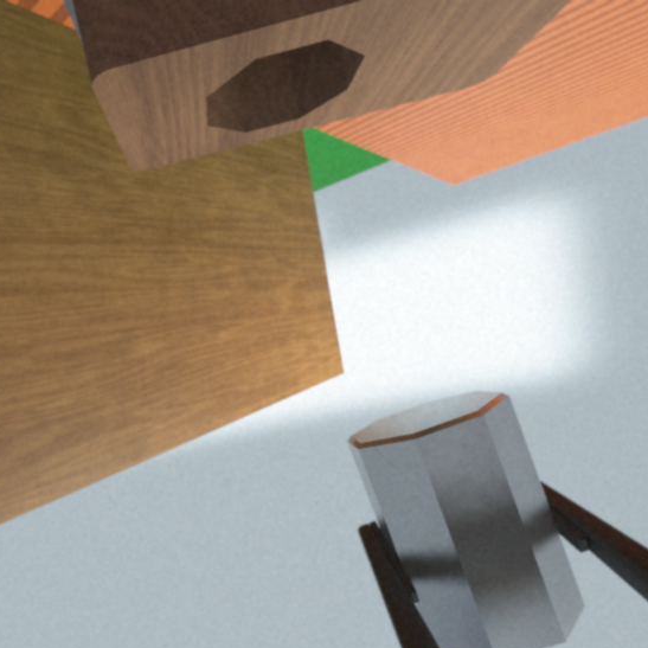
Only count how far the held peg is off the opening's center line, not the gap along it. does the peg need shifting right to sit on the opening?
no

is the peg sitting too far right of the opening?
yes

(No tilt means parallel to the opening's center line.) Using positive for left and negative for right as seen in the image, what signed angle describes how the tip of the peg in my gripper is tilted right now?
10°

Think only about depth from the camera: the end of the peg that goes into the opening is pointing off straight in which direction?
Away from the camera

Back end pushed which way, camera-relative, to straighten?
Away from the camera.

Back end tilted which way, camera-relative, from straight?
Toward the camera.
